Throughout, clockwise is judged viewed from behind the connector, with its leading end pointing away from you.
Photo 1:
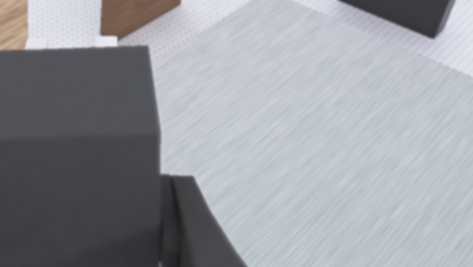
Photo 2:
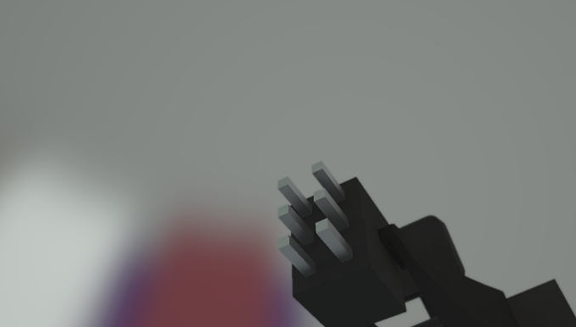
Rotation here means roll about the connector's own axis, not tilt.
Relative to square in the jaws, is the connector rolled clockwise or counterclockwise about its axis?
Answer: Counterclockwise
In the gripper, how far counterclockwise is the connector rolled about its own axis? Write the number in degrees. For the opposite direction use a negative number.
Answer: 3.6
